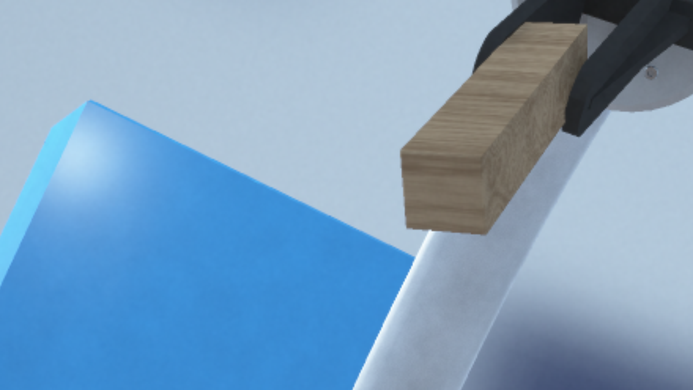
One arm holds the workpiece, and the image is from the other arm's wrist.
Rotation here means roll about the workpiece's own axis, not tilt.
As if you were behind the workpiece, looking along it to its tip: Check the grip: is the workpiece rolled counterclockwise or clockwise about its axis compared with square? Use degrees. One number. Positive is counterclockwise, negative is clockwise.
-16

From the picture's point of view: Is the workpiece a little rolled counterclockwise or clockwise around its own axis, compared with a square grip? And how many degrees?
counterclockwise, 16°

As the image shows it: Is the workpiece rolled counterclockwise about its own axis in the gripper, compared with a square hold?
yes

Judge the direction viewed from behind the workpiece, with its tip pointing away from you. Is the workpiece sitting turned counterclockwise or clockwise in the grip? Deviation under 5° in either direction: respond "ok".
clockwise
